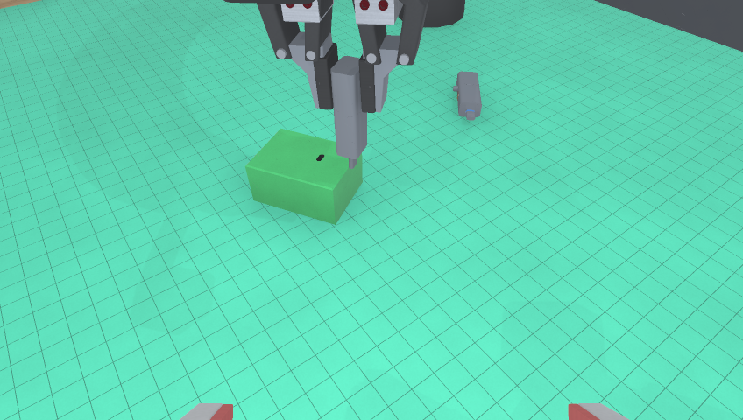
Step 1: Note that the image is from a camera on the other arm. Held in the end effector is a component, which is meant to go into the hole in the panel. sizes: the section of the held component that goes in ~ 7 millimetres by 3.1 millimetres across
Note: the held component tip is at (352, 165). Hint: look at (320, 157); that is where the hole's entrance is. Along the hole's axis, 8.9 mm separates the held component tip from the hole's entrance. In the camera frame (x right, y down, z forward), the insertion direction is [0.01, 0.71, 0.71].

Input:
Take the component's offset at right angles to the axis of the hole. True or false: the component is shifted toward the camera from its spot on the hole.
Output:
True

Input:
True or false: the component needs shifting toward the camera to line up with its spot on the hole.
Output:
False

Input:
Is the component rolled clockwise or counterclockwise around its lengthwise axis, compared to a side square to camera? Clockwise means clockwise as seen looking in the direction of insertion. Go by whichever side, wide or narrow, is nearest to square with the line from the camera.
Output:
clockwise

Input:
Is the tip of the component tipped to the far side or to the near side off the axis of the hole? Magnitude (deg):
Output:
1° to the far side

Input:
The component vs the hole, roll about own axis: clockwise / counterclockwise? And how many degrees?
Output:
Hard to tell from this view: probably between 23° clockwise and 12° counterclockwise. A closer look or another angle would help.

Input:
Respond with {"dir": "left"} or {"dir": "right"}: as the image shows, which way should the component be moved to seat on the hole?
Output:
{"dir": "left"}

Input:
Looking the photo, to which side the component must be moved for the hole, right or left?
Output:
Left

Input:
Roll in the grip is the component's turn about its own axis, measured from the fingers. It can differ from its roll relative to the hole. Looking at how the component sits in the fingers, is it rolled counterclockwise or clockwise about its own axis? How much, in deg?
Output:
Can't tell exactly from this view: somewhere between 36° clockwise and 1° clockwise. I'd look again from closer, or from another side.

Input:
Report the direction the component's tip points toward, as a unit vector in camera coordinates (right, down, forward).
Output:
[0.01, 0.69, 0.72]

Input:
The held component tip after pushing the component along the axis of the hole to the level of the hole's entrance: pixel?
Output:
(353, 176)

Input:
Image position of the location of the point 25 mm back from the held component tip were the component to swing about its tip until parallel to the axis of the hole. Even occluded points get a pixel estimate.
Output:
(351, 130)

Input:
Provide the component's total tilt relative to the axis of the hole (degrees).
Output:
1
